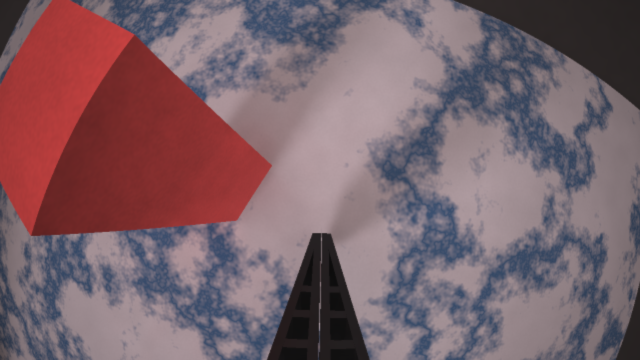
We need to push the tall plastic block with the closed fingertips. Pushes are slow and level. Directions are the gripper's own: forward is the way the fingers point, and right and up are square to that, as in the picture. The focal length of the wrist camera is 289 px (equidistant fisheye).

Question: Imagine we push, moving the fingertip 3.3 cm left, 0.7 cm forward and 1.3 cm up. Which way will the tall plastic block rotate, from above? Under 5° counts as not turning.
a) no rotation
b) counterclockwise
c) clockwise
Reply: c
